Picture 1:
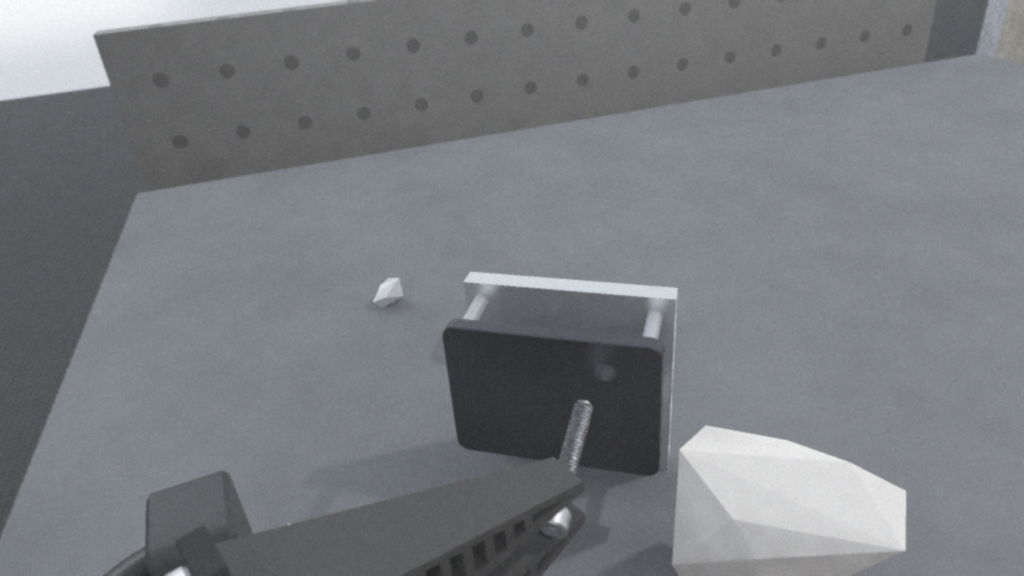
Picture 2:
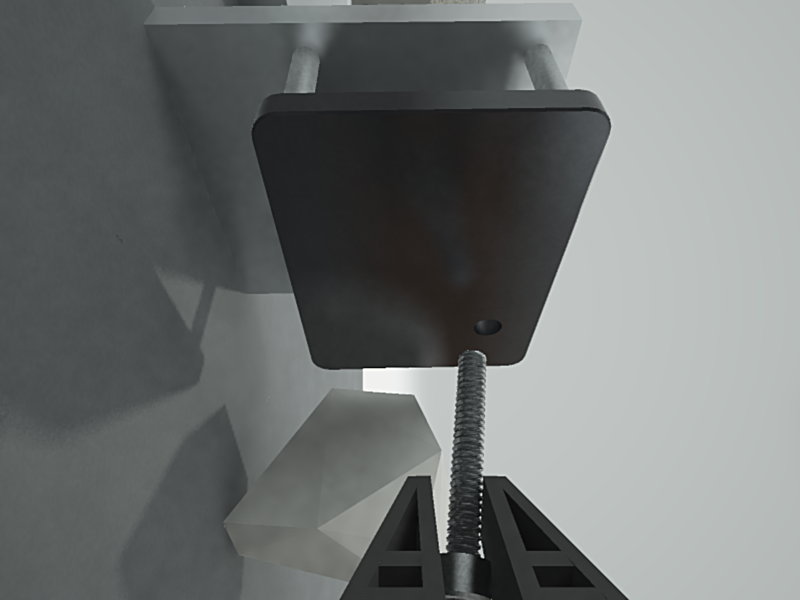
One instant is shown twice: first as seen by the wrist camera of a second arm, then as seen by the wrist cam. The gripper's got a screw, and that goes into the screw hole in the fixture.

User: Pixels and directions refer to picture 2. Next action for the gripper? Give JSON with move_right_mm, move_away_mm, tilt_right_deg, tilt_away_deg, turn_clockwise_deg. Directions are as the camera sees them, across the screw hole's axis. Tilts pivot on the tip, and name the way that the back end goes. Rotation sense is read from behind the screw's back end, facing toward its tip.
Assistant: {"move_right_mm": 4.3, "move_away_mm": 5.9, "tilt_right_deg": 9, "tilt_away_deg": 3, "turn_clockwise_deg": 0}

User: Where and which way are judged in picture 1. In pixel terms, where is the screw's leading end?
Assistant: [583, 406]

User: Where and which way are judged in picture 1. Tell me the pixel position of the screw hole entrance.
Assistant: [605, 372]

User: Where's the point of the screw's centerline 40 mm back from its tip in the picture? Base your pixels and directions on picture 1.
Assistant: [554, 515]

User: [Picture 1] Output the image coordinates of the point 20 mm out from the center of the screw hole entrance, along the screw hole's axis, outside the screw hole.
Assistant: [593, 413]

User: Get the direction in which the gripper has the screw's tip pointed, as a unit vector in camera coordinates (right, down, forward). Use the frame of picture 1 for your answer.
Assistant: [0.27, -0.64, 0.72]

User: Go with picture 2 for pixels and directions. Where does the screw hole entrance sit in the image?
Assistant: [487, 327]

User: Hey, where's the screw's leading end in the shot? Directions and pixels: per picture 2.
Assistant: [472, 357]

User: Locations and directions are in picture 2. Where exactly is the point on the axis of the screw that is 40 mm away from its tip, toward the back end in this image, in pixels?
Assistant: [462, 567]

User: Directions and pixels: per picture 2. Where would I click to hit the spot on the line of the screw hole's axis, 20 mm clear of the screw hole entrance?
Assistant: [500, 406]

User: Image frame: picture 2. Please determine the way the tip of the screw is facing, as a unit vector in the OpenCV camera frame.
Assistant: [0.13, -0.77, 0.63]

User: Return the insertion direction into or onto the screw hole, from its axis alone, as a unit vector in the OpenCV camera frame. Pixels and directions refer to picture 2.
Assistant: [-0.03, -0.78, 0.62]

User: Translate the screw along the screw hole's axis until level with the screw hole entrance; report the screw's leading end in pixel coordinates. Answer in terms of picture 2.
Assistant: [466, 315]

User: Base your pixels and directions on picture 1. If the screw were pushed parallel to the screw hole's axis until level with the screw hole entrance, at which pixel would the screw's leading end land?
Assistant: [590, 384]

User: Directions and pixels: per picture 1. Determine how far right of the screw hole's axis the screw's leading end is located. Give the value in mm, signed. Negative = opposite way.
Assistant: -3.5

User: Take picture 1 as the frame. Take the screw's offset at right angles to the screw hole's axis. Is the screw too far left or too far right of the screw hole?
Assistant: left

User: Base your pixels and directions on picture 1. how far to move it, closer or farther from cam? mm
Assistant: closer, 6.4 mm

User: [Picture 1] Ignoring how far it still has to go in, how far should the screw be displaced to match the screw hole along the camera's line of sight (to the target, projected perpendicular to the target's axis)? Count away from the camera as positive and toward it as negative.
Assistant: -6.4 mm
